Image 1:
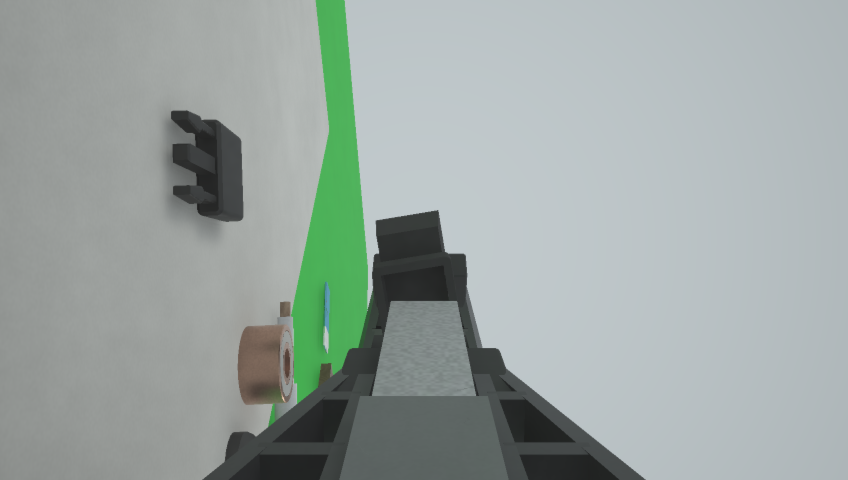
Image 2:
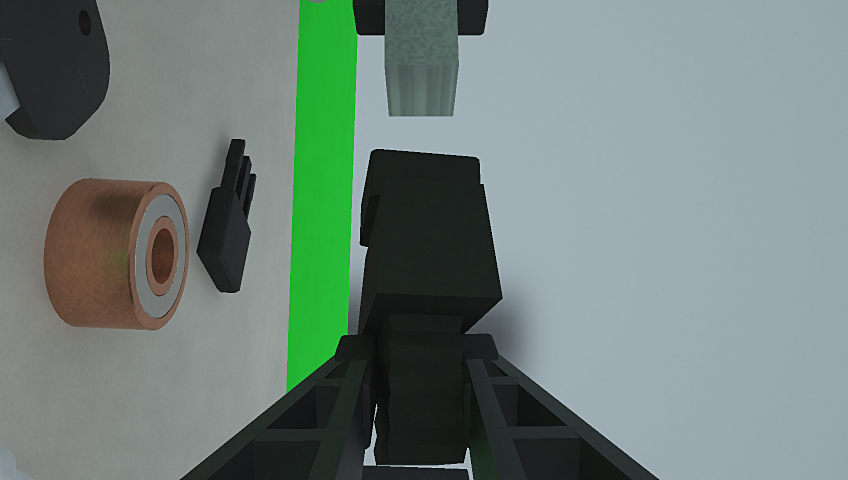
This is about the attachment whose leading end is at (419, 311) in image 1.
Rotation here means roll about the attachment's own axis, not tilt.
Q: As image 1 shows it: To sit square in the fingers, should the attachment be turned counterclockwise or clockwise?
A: clockwise
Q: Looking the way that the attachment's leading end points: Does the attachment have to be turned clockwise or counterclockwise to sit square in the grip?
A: counterclockwise
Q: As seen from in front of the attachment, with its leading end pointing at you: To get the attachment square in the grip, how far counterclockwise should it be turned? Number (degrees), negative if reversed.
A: -9
